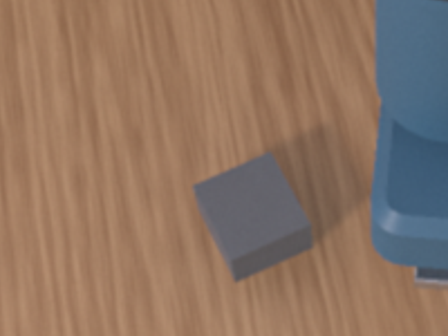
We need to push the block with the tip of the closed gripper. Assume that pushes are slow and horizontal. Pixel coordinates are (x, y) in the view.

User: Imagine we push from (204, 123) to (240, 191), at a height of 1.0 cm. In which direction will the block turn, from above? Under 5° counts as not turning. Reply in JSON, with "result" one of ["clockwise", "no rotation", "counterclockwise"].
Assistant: {"result": "no rotation"}
